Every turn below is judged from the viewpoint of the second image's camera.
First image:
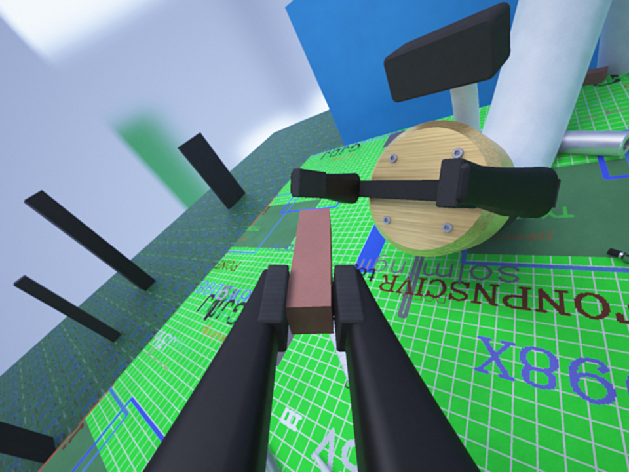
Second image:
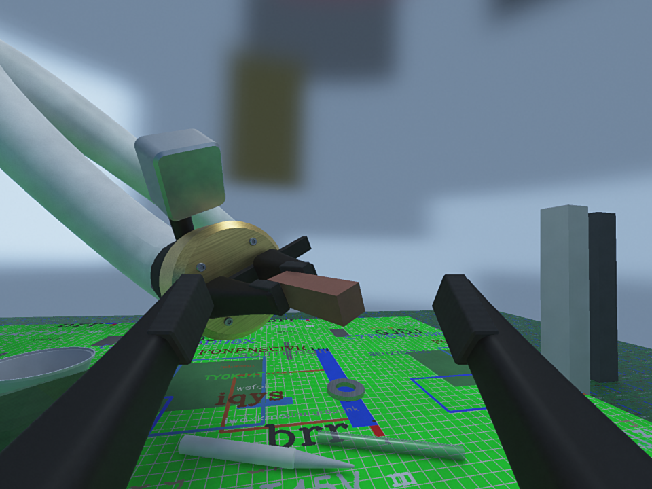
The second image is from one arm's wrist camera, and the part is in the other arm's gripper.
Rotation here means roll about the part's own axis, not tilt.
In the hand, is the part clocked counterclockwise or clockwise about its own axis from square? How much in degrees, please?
Clockwise, 6.6 degrees

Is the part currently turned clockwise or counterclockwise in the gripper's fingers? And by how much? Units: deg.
Clockwise, 6.6 degrees
